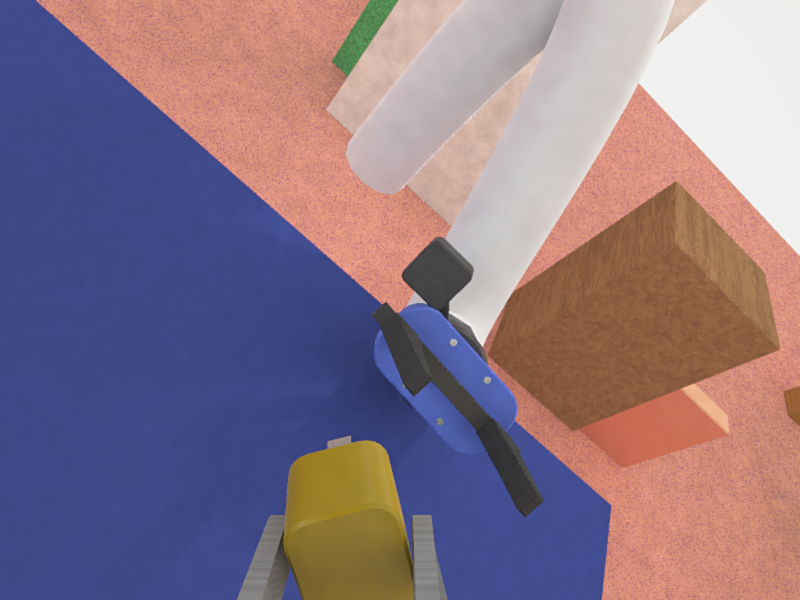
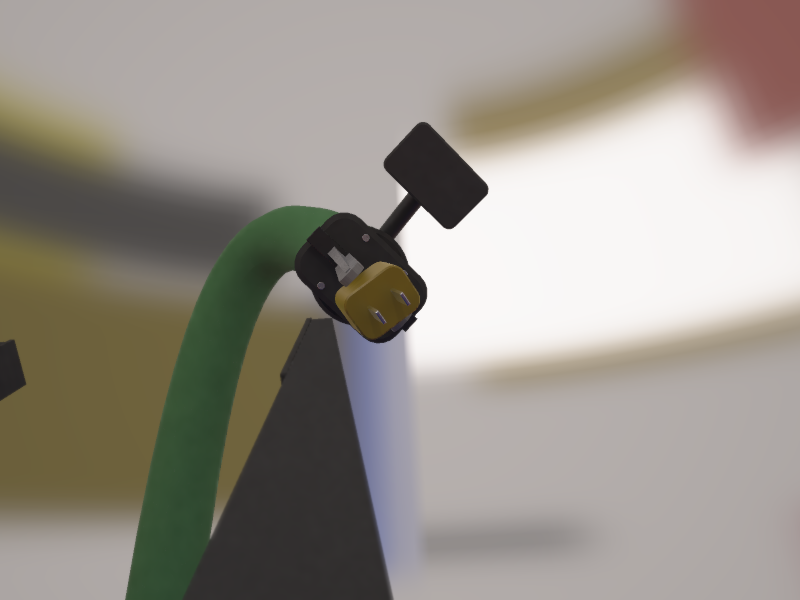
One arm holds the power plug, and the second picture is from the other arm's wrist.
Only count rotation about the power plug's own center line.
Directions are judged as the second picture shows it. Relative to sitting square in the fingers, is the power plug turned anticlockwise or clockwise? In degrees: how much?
11 degrees clockwise
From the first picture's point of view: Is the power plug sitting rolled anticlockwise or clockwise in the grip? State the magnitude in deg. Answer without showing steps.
11 degrees anticlockwise
